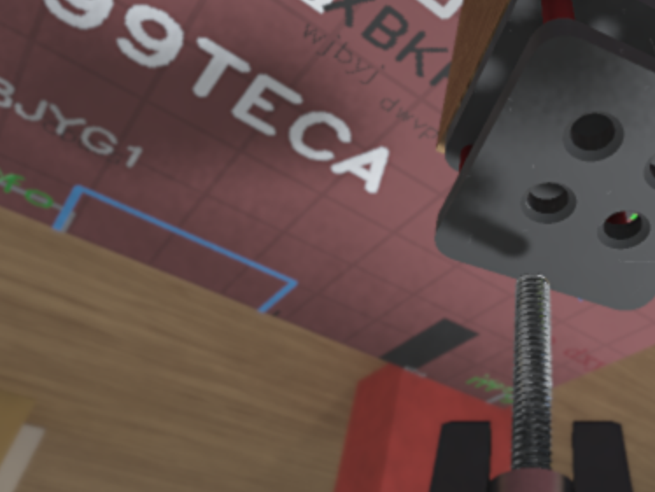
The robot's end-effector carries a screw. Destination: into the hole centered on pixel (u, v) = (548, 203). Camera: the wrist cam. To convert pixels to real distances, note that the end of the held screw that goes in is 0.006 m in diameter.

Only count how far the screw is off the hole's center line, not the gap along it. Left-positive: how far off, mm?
3 mm
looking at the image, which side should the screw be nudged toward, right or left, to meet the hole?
right
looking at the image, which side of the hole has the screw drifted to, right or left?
left
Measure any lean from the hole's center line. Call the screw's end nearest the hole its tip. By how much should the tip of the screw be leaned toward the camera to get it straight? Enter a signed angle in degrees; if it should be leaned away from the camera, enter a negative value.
-2°
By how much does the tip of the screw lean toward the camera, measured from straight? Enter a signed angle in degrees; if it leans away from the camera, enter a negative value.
2°
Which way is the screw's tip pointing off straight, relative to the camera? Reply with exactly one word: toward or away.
toward
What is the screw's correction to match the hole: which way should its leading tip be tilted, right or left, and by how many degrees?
Left, 2 degrees
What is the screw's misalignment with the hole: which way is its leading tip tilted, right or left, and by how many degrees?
Right, 2 degrees
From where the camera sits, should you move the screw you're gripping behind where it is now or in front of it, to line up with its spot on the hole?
In front
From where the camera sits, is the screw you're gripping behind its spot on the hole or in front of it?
Behind
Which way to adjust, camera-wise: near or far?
Near.
